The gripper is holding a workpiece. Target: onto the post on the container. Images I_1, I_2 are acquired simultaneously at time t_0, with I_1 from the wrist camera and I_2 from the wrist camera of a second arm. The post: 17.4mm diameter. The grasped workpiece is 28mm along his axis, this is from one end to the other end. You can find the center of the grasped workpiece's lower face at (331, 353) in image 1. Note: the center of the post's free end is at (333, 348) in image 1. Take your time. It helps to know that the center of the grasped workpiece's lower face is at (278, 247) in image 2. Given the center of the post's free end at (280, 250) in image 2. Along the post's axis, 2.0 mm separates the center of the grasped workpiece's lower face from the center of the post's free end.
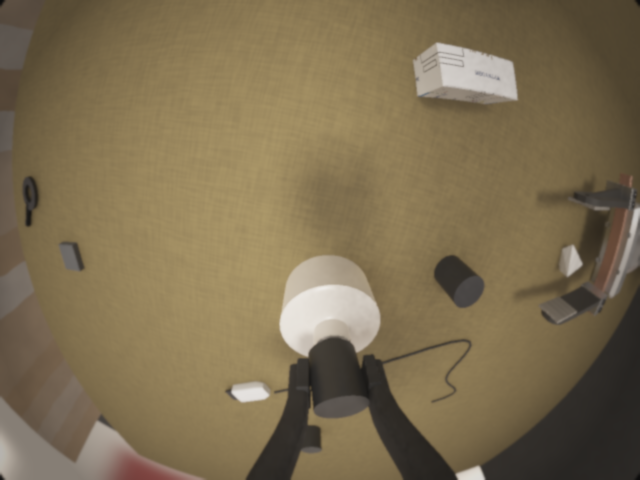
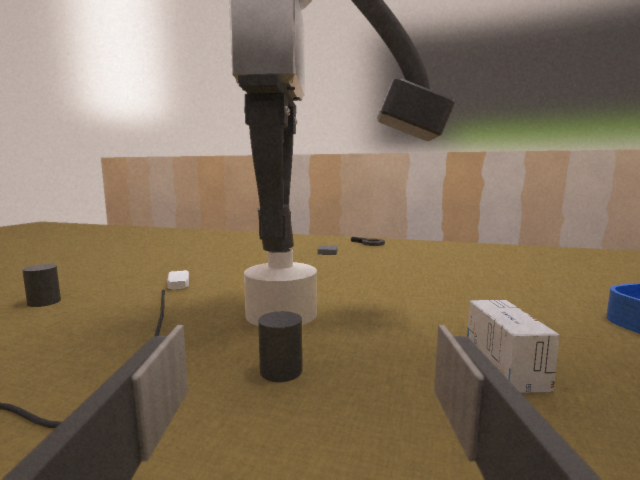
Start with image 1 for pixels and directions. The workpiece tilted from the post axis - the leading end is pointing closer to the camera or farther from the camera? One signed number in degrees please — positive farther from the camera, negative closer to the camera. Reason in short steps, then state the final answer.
If it were straight, the workpiece would be seen about 48° from end-on
It's seen about 54° from end-on
Its back end leans 54 - 48 = 6° farther from the camera, so its leading end points closer to the camera
Final answer: -6
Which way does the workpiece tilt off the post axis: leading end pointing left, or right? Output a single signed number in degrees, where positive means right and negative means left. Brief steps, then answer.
Leading end at (331, 353)
20 mm back along its center line: (338, 391)
If it were straight, that would be at (335, 389)
The difference has a component of 3.3 px right
At about 2.54 px/mm, that's 3.3 / 2.54 = 1.3 mm
Its back end leans asin(1.3 / 20) = 4° that way, so its leading end points left
Final answer: -4
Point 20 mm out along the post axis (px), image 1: (336, 383)
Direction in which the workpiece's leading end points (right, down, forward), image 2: [0.10, 0.97, 0.24]
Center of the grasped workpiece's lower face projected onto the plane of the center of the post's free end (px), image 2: (278, 249)
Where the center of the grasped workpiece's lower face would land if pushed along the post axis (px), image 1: (331, 350)
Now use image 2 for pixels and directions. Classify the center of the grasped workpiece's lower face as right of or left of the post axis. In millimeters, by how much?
Left, 1.2 mm
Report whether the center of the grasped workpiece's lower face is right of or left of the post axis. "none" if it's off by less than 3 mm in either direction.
none
